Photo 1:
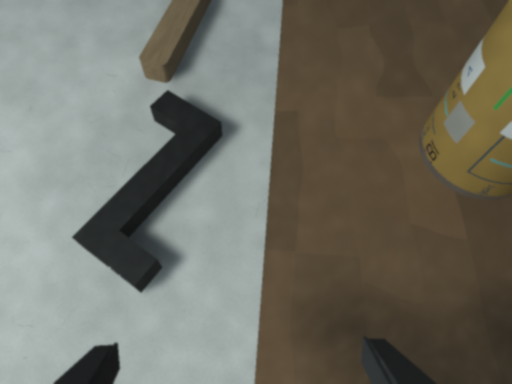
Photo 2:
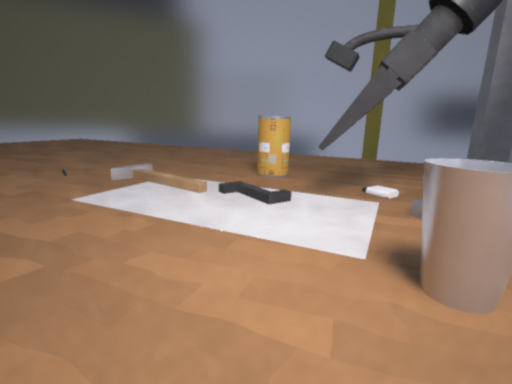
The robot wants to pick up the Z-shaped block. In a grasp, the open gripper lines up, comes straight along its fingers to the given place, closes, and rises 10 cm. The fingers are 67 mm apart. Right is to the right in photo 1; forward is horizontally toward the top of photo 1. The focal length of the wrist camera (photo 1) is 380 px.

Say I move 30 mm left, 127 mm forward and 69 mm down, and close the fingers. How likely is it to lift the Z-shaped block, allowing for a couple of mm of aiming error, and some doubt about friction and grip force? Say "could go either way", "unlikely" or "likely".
likely
